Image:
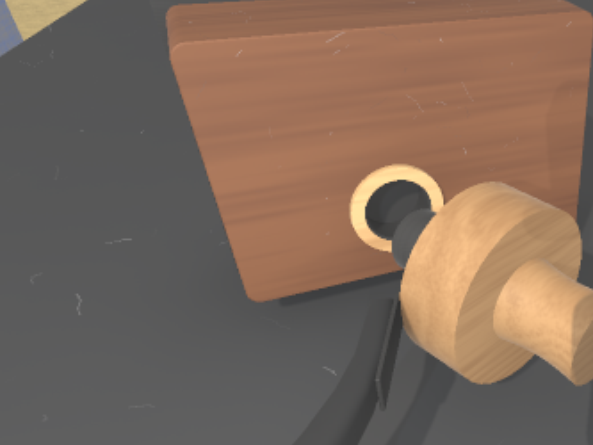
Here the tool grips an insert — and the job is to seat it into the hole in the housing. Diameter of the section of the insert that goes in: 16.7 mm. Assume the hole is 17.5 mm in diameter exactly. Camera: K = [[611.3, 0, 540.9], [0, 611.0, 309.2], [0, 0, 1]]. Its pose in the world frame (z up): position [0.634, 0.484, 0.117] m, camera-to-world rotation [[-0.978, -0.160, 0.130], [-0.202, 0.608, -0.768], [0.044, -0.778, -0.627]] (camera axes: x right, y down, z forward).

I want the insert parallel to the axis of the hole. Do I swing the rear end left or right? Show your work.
Tip at [415, 238]
50 mm back along its center line: [569, 325]
If it were straight, that would be at [491, 360]
The difference has a component of 87.8 px right
At about 4.71 px/mm, that's 87.8 / 4.71 = 18.6 mm
Its rear end leans asin(18.6 / 50) = 22° that way, so its tip points left
=> Left

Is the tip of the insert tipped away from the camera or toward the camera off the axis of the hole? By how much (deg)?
Toward, 10°

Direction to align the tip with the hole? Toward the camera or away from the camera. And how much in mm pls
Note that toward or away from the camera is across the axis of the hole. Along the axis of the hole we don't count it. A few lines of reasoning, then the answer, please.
Tip at [415, 238], hole at [398, 211]
Gap along the axis ≈ 15.2 mm
Pushed straight in, it lands at [398, 211]
Its miss has a component of 0.2 px toward the camera
Scale that way ≈ 3.18 px/mm
Offset = 0.2 / 3.18 = 0.1 mm
=> Away, 0.1 mm

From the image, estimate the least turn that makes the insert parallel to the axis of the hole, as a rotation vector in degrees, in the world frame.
[1, 1, -24]

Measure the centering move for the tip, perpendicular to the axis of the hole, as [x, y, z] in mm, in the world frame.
[0.0, 0.0, -0.1]

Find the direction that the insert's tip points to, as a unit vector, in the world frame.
[0.89, -0.46, 0.02]
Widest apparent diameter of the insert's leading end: 61 px
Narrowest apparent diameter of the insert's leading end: 41 px
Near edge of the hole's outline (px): [383, 186]
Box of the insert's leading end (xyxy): [391, 209, 438, 266]
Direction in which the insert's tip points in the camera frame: [-0.77, -0.44, 0.46]
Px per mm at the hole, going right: 3.7
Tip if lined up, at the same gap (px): [415, 238]
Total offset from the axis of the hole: 0.1 mm
